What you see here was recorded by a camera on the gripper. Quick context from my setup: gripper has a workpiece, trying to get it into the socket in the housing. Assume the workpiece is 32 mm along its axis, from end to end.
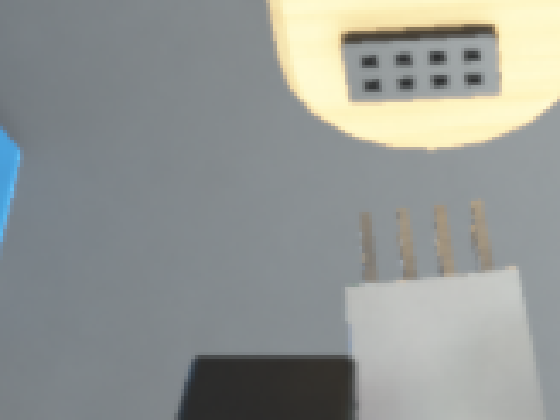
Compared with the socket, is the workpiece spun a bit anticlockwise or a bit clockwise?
clockwise
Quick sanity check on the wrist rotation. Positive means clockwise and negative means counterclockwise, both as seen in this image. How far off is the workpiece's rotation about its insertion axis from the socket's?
4°
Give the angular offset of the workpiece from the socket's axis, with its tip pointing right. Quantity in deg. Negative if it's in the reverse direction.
-7
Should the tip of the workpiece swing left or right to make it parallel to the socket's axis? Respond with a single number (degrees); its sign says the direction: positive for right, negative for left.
7
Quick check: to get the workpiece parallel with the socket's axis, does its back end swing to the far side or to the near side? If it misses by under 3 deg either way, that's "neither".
neither
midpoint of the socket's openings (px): [421, 70]
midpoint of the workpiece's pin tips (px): [421, 222]
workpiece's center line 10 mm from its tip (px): [438, 349]
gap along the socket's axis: 13.8 mm
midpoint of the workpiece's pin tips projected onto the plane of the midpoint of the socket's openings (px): [422, 69]
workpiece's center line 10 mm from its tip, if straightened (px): [420, 352]
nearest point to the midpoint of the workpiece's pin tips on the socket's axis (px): [420, 223]
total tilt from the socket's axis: 7 deg
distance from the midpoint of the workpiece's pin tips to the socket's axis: 0.1 mm
